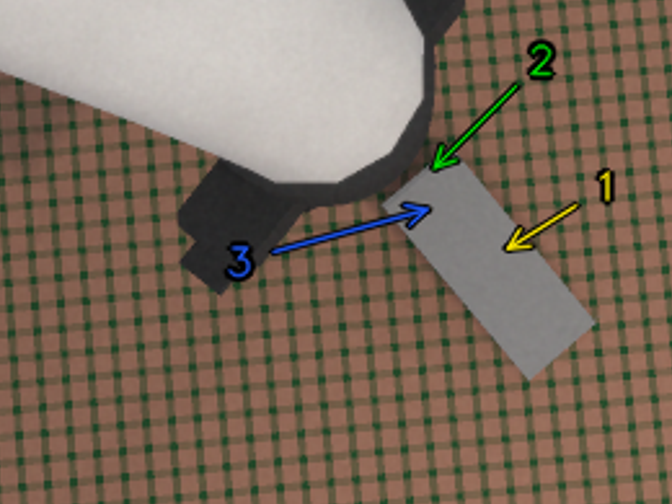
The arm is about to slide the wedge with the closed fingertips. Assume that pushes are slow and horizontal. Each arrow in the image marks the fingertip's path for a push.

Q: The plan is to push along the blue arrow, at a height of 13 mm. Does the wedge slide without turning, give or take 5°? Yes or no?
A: No
